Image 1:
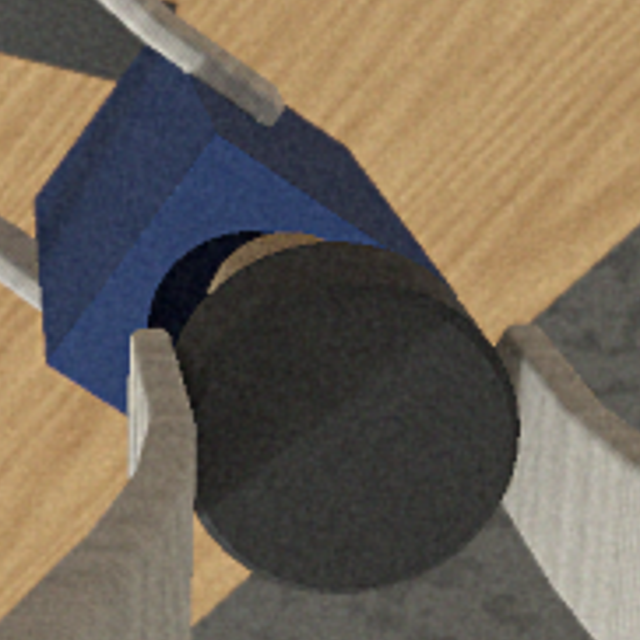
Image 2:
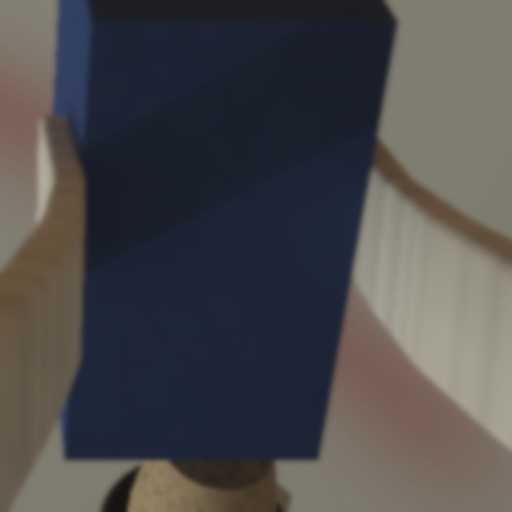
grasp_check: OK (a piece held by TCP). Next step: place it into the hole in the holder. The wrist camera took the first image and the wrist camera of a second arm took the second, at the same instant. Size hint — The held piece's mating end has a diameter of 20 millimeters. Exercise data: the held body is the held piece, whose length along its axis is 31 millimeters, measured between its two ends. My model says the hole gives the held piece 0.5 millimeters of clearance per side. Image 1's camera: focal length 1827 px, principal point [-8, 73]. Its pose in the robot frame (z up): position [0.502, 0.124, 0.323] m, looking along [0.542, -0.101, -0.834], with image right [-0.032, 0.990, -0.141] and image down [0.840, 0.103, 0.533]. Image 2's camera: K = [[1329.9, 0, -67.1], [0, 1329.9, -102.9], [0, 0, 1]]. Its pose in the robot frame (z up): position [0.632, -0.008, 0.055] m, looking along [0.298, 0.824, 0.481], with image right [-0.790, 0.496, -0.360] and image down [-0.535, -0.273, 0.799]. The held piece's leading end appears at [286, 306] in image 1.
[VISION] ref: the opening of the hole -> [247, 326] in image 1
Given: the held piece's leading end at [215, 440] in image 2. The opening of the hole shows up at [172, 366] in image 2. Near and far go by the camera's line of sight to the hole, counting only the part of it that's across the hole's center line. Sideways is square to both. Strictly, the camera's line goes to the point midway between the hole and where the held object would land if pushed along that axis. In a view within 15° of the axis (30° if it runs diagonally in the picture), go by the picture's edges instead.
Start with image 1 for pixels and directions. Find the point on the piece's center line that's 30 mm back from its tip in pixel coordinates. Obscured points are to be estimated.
[349, 442]
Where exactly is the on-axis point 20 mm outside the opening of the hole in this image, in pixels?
[276, 401]
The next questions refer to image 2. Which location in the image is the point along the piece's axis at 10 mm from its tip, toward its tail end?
[207, 490]
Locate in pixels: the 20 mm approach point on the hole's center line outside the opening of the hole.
[160, 474]
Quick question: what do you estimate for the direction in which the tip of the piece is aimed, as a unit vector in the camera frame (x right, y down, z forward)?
[0.02, -0.88, -0.47]
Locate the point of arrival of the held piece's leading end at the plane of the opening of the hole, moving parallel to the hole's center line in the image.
[224, 377]
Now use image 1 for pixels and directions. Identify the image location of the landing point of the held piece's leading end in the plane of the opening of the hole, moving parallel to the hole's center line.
[269, 269]
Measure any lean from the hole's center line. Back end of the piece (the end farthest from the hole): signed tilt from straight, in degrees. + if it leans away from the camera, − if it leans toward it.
2°
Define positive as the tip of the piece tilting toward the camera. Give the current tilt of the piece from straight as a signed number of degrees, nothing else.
2
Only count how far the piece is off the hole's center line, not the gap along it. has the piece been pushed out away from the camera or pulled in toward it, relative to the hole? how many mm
pulled in toward the camera, 5 mm
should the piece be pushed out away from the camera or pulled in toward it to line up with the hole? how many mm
pushed out away from the camera, 5 mm
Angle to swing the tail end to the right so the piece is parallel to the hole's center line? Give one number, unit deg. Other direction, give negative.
0
